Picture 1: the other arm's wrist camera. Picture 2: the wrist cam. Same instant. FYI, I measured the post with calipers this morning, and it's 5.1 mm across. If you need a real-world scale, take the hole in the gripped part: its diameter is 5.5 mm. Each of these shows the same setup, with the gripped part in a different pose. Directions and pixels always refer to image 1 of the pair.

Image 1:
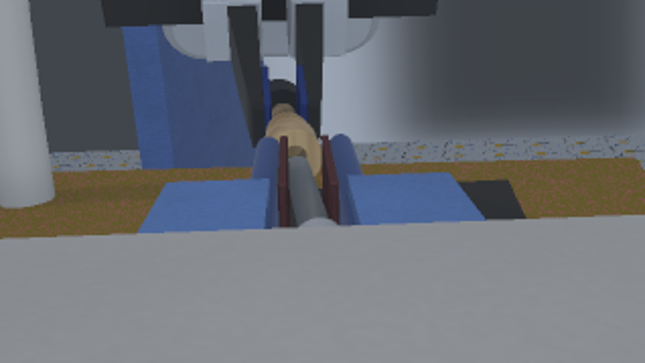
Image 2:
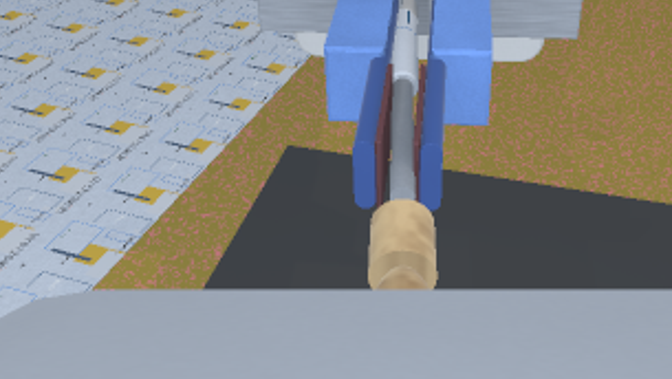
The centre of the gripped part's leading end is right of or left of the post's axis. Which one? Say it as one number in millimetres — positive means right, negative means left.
0.0
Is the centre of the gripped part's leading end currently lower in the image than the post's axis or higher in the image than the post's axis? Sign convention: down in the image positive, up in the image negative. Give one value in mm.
0.0
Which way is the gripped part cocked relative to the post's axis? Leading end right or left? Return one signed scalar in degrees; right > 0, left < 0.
0
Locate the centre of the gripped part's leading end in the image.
(294, 158)

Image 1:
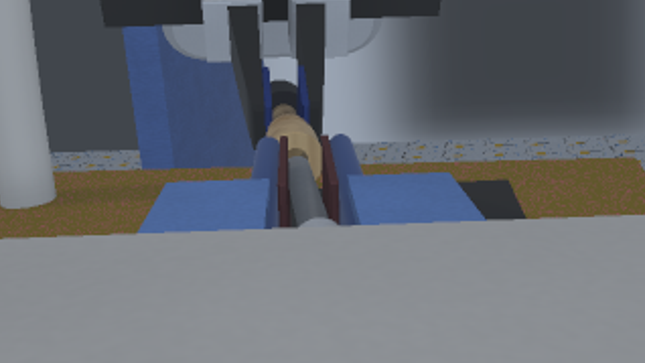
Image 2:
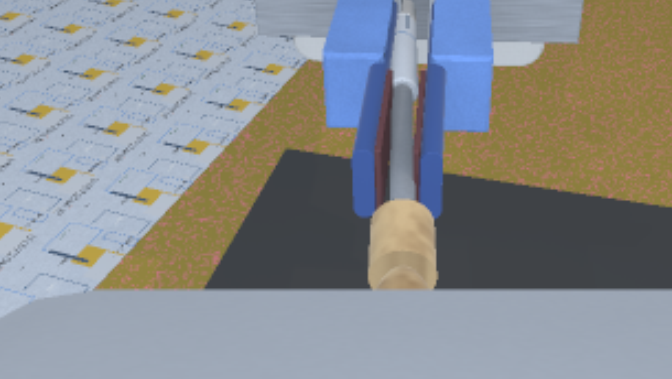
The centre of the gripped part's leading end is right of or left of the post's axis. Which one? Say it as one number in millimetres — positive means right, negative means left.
0.0
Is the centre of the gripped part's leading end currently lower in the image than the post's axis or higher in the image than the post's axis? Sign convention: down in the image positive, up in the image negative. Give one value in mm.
-0.1
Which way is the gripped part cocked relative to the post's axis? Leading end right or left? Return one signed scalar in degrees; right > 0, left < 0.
0
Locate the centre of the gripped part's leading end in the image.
(295, 160)

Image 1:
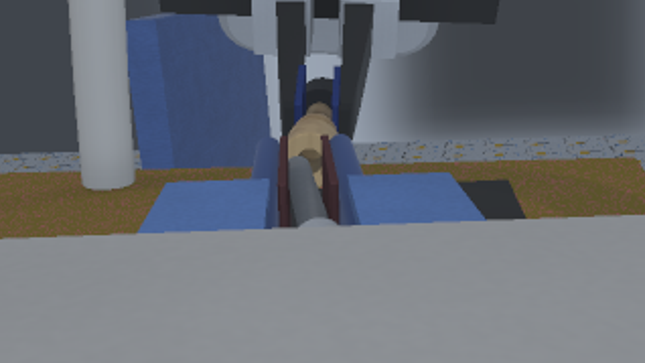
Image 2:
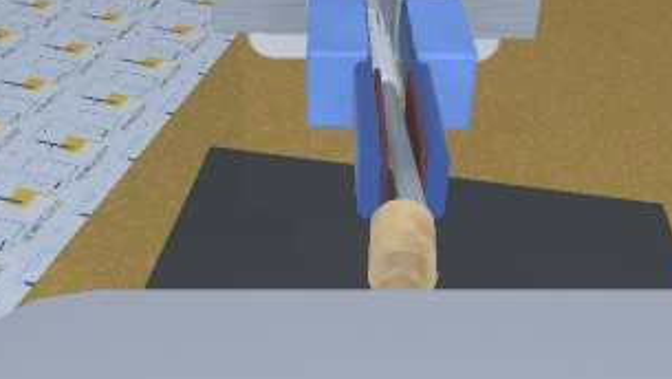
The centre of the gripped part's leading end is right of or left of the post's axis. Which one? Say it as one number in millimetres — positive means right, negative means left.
2.9
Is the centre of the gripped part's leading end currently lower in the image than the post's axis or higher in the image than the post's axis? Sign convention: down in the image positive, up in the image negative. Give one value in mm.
0.0
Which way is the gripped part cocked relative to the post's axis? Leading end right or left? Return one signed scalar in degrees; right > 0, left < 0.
-8
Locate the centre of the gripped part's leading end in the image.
(309, 161)

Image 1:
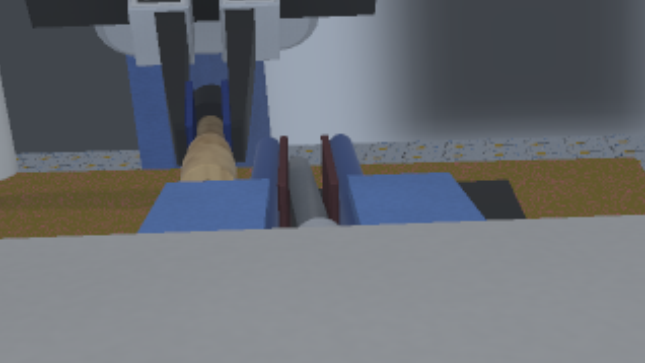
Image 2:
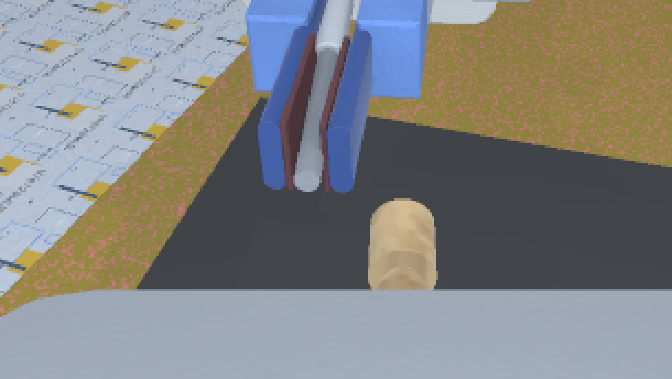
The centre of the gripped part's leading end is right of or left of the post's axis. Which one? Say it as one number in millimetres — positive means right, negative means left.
-18.6
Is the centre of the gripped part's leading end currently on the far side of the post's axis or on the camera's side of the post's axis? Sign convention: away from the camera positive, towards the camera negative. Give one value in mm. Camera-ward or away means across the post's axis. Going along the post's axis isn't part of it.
5.7
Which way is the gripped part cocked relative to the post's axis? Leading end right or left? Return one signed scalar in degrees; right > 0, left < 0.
1
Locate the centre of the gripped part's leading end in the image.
(208, 192)

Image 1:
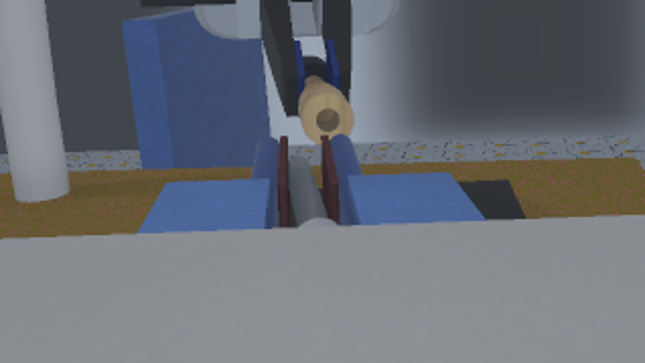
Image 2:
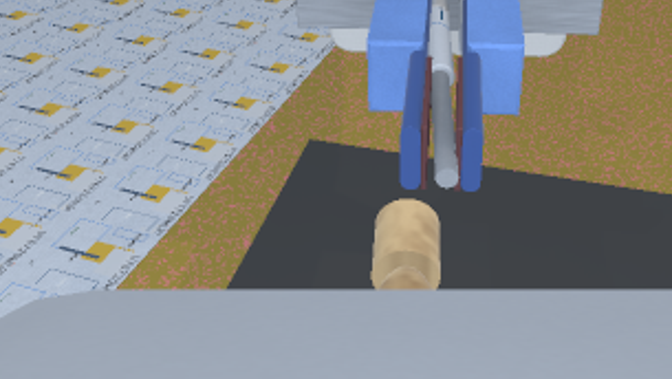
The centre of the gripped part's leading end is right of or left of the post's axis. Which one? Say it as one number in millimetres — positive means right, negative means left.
8.6
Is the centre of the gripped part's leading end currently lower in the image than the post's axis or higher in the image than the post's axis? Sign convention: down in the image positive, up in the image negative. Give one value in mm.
-5.5
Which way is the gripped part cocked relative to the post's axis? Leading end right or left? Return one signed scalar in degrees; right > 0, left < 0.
-1
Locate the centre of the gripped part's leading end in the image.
(327, 120)
